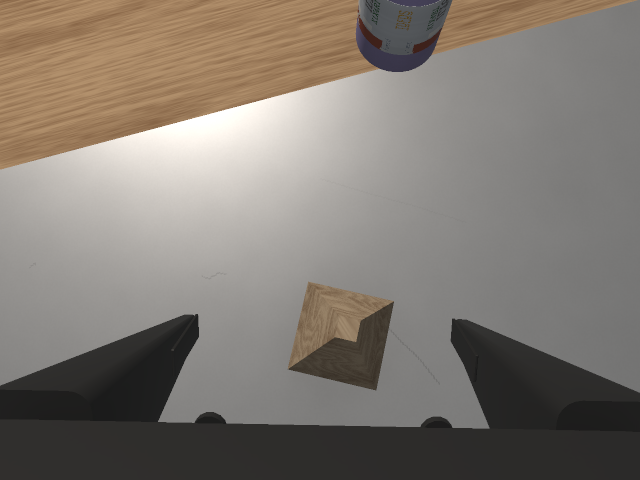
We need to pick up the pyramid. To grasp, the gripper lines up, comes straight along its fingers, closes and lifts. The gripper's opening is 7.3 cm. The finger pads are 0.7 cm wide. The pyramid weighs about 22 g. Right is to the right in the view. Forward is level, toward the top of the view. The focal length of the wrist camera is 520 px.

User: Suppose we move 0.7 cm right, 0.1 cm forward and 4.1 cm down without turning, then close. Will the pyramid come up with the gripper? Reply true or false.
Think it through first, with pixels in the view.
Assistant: Open fingertips: [244, 326] and [443, 330]
Their height above the table: 3.5 cm
Way in: clear.
The fingers overlap it by 2.3 cm from their tips.
Width at the pads: 2.1 cm
Once gripped, the pads press on it about 20° from head-on.
Weight: about 22 g
Center of mass: [343, 333]
The pads can hold that.
Answer: true

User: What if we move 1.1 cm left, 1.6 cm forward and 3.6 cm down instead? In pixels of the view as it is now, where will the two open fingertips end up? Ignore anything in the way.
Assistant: [194, 285] and [395, 288]

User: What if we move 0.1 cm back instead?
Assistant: [198, 328] and [451, 332]

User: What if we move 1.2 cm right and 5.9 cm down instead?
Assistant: [262, 332] and [445, 335]
